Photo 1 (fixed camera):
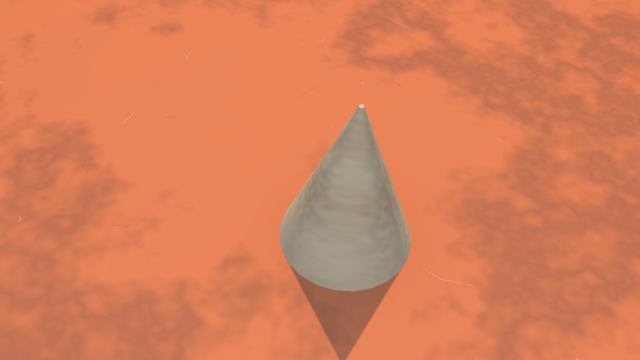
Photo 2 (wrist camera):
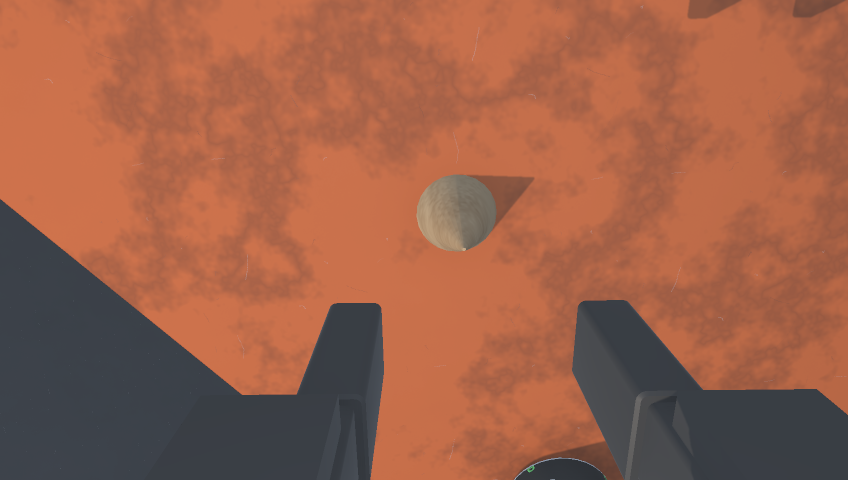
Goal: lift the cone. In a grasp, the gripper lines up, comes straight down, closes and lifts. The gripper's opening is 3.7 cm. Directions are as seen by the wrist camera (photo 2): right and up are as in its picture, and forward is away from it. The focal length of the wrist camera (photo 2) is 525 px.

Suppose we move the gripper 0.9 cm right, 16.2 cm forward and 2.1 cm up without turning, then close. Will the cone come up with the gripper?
Yes.

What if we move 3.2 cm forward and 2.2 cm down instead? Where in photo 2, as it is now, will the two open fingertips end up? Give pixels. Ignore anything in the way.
[392, 401] and [538, 400]

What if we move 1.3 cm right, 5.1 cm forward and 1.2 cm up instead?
[443, 267] and [570, 265]

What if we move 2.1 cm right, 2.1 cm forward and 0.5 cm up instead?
[479, 299] and [637, 297]

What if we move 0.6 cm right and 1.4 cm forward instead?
[414, 328] and [583, 326]

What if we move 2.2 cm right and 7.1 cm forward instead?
[466, 299] and [578, 297]

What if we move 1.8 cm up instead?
[383, 247] and [574, 245]

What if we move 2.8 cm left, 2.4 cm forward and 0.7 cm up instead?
[271, 291] and [426, 290]
